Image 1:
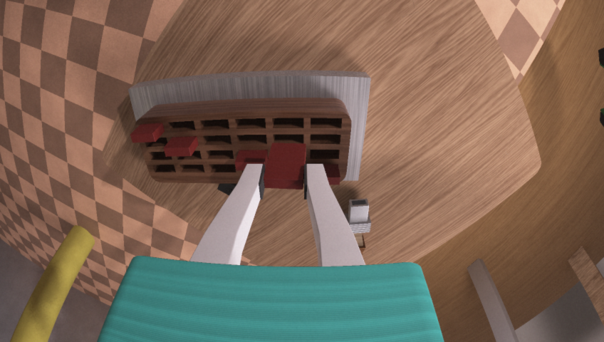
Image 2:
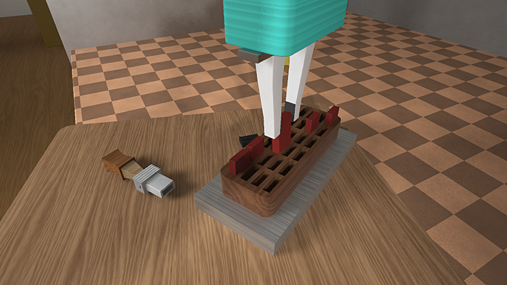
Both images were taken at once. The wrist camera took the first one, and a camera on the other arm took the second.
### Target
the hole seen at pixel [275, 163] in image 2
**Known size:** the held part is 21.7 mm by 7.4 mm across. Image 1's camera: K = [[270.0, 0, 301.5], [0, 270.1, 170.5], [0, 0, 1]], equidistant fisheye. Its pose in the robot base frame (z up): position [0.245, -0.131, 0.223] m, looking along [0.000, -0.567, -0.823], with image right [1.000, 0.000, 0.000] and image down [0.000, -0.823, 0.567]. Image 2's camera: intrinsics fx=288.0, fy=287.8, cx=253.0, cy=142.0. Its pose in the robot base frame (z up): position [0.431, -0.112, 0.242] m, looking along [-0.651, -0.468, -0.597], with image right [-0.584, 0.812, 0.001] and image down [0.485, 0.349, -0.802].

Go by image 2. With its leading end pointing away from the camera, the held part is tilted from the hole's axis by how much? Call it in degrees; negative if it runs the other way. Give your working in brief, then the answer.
If it were straight, the held part would be seen about 52° from end-on
It's seen about 59° from end-on
Its tail end leans 59 - 52 = 7° farther from the camera, so its leading end points closer to the camera
Answer: -7
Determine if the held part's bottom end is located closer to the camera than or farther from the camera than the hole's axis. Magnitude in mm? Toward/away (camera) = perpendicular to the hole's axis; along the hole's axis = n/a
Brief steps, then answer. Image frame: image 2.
Image 2: leading end at (281, 148), hole at (275, 163)
Image 1: leading end at (289, 147), hole at (288, 139)
Let g be the gap along the axis, d the offset away from image 2's camera, and s the offset to the right in image 2
s ≈ 4.9 mm
In image 2 it looks 15.2 mm out along the axis: 0.76 g + 0.65 d - 0.01 s = 15.2
In image 1 it looks 1.0 mm across the axis (right is positive): -0.82 d - 0.58 s = 1.0
Solving: g = 24.1 mm, d = -4.7 mm
Answer: 4.7 mm closer
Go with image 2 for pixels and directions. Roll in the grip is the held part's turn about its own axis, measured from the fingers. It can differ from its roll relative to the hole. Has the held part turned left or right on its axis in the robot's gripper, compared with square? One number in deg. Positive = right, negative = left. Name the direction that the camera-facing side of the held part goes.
0
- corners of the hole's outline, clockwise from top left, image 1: (273, 134), (303, 134), (303, 143), (273, 144)
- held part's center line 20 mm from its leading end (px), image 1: (285, 167)
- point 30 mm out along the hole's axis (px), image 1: (286, 161)
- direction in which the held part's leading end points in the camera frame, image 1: [0.06, -0.66, 0.75]
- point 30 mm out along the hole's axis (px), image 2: (277, 139)
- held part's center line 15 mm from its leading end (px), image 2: (281, 134)
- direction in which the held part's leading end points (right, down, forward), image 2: [0.06, 0.86, 0.50]
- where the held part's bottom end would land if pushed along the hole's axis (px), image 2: (280, 166)
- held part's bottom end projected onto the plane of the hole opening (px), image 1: (290, 131)
